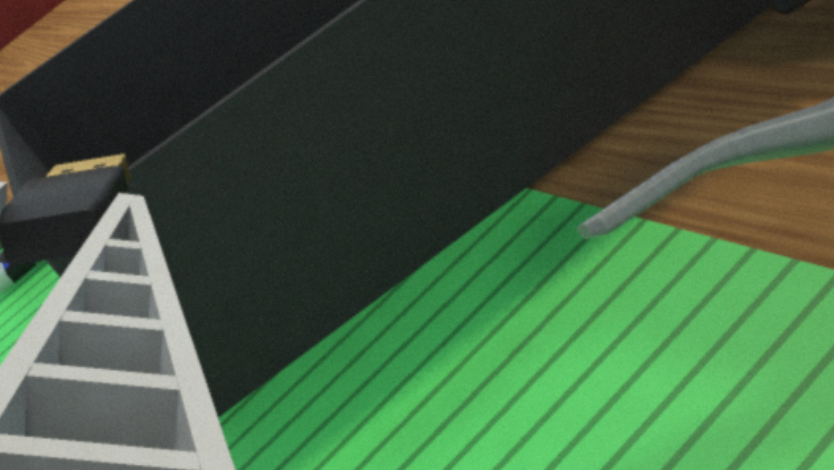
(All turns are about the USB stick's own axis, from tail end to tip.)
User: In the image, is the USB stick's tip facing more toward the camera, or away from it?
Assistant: away

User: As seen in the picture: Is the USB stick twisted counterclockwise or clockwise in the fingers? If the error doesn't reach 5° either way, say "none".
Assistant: counterclockwise
